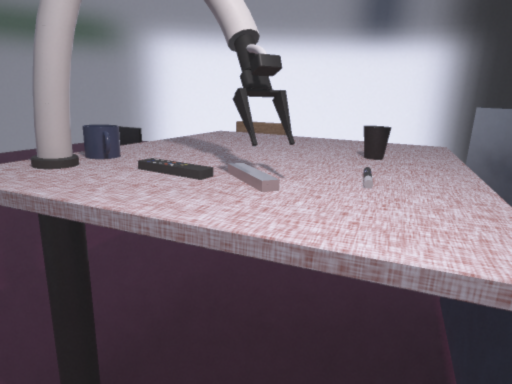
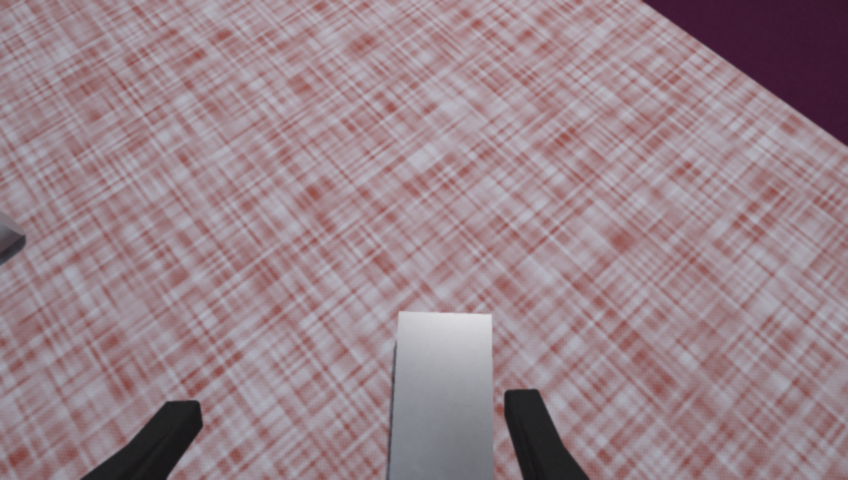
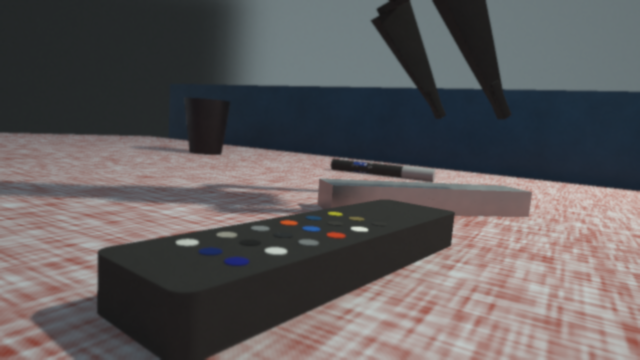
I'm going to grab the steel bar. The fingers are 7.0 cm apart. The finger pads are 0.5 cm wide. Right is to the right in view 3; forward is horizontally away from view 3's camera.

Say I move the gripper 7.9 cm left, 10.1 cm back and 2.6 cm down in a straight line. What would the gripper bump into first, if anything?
Nothing
